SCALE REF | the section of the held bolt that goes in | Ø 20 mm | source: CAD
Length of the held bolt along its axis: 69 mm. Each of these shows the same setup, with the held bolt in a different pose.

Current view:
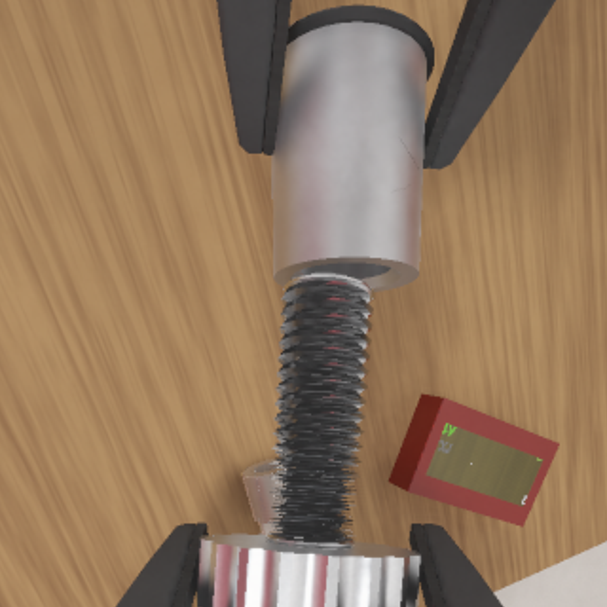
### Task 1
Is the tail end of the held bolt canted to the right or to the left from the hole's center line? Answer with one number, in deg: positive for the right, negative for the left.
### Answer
-4
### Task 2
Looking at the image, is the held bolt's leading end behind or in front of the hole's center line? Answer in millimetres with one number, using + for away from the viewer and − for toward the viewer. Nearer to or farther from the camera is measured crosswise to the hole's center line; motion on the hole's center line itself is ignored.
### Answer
-5.2
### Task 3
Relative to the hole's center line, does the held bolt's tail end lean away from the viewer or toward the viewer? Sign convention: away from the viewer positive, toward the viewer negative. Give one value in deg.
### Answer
-9
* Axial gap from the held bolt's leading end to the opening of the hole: 3.6 mm

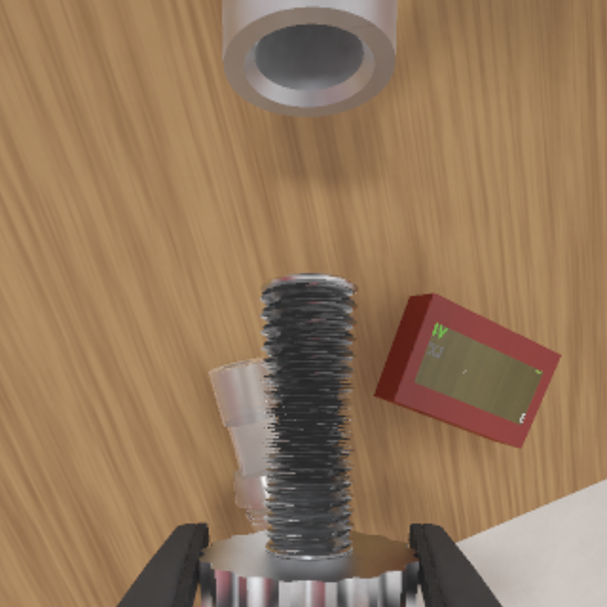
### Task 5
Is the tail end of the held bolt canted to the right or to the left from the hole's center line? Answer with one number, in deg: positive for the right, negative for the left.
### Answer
0
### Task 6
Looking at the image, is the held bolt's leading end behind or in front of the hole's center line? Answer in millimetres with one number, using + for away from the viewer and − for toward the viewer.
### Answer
0.0
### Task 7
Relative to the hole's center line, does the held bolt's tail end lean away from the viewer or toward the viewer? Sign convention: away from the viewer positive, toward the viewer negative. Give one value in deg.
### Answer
0
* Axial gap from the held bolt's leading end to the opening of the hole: 37.9 mm

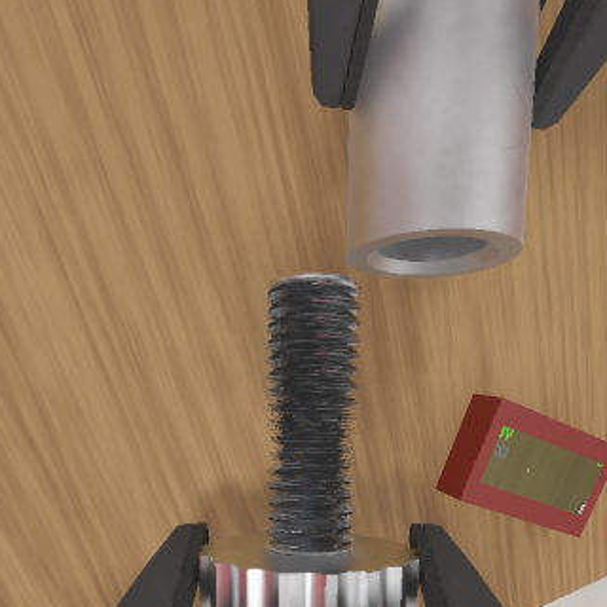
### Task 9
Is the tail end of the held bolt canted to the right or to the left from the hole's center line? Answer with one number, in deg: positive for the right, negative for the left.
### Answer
-1
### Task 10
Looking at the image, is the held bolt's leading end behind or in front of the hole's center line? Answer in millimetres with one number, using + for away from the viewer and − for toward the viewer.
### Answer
4.8
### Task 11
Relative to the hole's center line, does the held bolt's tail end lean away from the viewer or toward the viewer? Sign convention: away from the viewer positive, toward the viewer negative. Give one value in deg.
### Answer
-3
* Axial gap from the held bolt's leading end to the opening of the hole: 3.2 mm

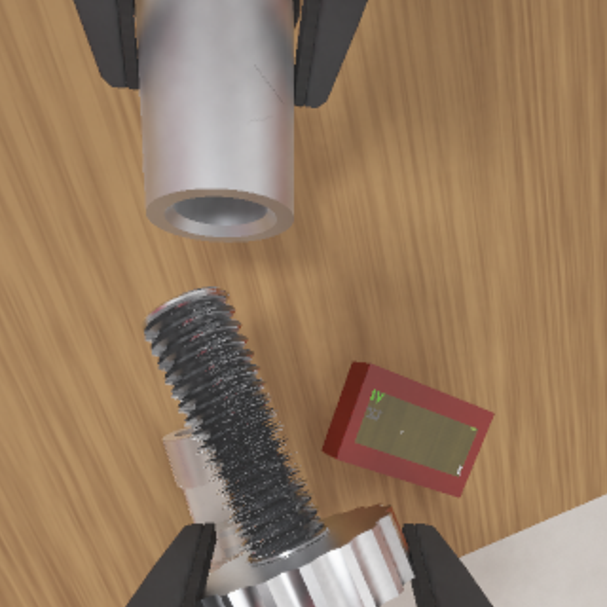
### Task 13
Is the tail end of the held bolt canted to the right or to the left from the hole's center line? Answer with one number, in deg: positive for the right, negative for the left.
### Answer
22
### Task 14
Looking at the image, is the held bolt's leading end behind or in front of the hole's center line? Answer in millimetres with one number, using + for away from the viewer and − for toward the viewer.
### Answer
-9.5
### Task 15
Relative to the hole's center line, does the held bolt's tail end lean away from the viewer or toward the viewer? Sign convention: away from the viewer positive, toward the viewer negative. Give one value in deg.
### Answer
-7
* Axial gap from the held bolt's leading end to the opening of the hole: 20.6 mm

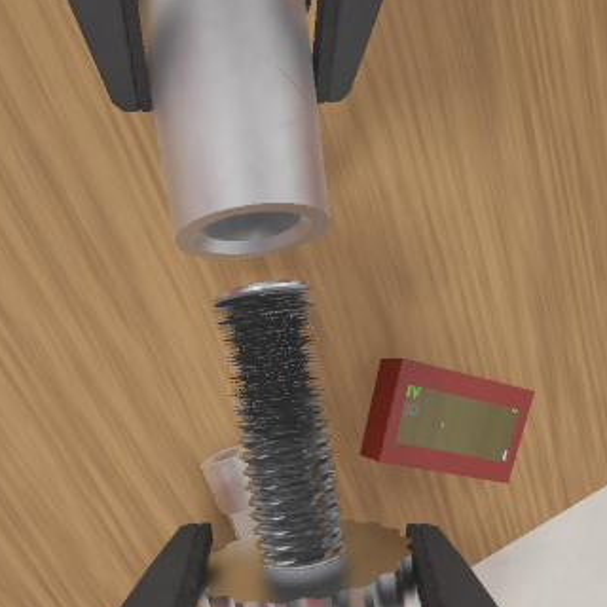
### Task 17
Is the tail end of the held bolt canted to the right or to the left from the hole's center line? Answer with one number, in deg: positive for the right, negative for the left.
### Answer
1
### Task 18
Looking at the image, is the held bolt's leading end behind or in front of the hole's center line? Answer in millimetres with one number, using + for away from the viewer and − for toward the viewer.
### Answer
-10.4
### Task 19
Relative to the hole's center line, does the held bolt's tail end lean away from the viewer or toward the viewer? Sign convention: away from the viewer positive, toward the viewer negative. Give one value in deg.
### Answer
6
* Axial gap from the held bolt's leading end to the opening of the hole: 12.9 mm

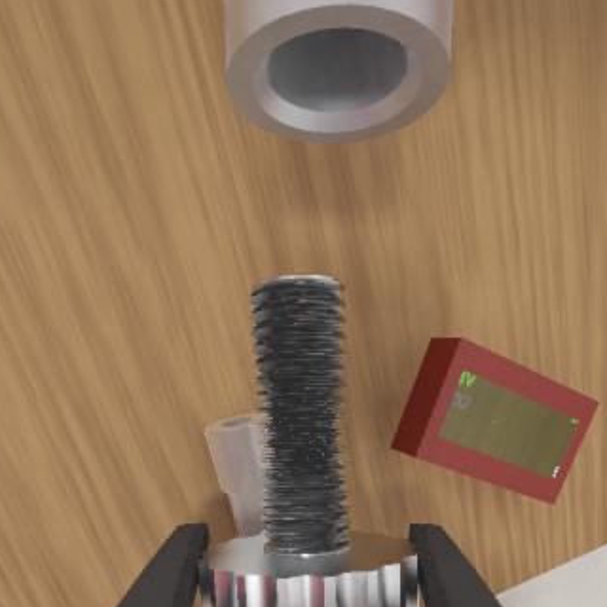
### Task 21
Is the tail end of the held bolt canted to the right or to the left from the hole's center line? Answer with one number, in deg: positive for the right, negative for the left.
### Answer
2
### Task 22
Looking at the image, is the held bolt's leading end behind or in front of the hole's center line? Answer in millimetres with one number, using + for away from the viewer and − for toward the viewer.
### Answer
27.8
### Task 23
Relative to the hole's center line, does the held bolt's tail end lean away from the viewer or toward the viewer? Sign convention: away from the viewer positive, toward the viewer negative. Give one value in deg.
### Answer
-1
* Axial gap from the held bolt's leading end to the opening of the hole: 20.4 mm

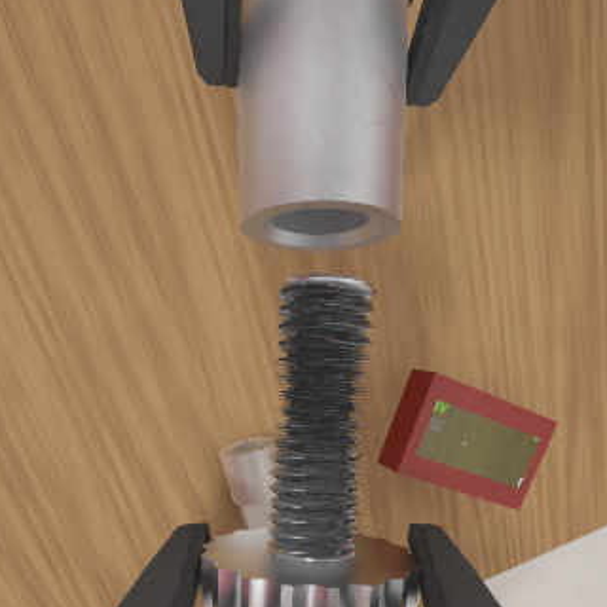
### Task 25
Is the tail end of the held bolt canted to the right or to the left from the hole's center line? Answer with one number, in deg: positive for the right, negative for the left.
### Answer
-3
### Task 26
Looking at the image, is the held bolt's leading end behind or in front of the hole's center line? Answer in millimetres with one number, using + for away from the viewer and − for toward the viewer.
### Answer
-3.6
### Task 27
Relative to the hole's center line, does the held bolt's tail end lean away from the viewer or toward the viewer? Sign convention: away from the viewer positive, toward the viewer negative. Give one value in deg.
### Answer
0
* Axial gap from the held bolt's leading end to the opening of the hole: 11.1 mm

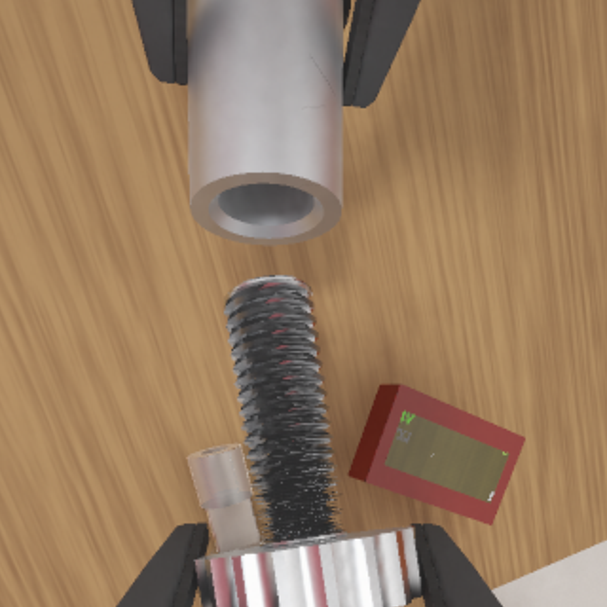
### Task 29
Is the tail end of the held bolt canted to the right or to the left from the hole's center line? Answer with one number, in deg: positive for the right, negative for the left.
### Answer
8
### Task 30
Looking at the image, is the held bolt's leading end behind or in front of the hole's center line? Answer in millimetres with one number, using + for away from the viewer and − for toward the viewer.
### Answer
2.1
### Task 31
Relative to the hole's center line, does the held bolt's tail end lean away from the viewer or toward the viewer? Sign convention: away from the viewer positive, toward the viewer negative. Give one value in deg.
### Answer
-6
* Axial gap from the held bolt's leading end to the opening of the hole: 16.0 mm
